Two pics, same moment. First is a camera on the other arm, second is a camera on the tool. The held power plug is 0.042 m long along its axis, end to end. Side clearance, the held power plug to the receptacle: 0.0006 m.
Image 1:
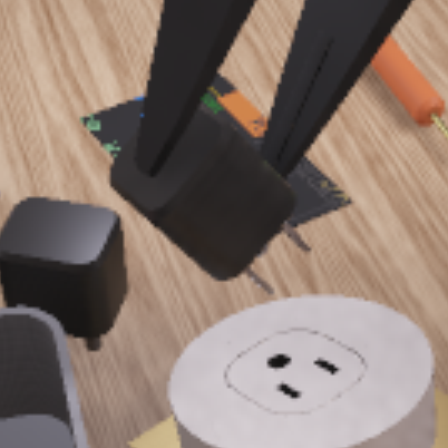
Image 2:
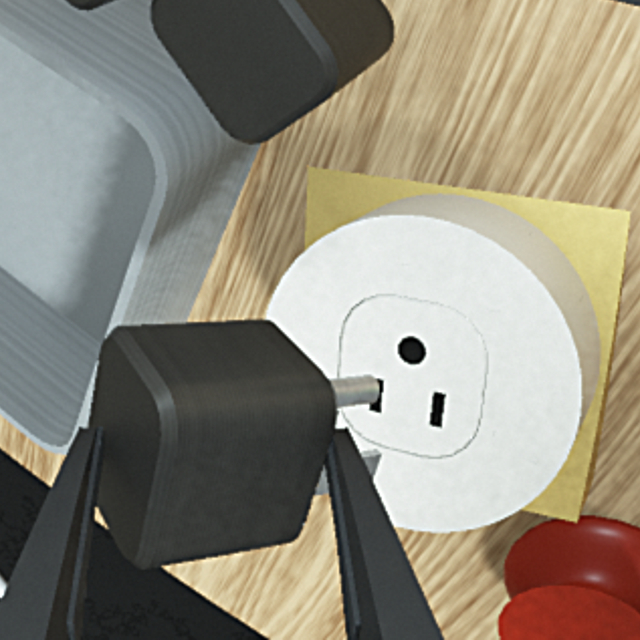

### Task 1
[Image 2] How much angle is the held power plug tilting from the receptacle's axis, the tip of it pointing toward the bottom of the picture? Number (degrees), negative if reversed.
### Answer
7

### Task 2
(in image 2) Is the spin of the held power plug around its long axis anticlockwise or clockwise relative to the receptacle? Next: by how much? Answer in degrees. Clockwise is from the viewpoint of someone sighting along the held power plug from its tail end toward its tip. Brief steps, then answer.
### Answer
Across its tip, its midline runs from [350, 459] to [376, 376]
Matched to the receptacle, that would run from [355, 464] to [370, 371]
So it's rolled about 11° clockwise
Final answer: 11° clockwise

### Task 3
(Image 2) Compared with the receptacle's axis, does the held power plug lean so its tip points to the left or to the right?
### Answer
right

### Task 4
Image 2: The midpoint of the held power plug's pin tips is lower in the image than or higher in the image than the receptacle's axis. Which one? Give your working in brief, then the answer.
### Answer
Tip at [363, 419], receptacle at [409, 378]
Gap along the axis ≈ 28.9 mm
Pushed straight in, it lands at [424, 357]
Its miss has a component of 23.6 px toward the top of the picture
Scale that way ≈ 4.82 px/mm
Offset = 23.6 / 4.82 = 4.9 mm
Final answer: higher

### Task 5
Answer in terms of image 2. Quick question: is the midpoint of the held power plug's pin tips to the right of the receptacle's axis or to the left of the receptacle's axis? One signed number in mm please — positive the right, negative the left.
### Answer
2.8

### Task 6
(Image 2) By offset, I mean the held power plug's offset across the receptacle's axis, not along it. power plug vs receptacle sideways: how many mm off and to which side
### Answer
2.8 mm, right
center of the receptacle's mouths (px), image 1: [294, 370]
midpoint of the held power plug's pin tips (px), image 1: [274, 259]
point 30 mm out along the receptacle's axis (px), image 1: [279, 267]
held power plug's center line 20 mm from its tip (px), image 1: [224, 210]
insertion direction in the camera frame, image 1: [0.18, 0.72, 0.67]
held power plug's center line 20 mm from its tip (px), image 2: [255, 433]
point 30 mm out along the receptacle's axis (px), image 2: [342, 444]
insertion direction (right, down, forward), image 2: [0.54, -0.14, 0.83]
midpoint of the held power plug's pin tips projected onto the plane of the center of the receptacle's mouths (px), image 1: [289, 357]

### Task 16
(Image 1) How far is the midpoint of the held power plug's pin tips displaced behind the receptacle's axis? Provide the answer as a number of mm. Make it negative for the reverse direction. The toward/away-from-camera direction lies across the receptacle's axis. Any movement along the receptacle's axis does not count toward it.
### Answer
5.6
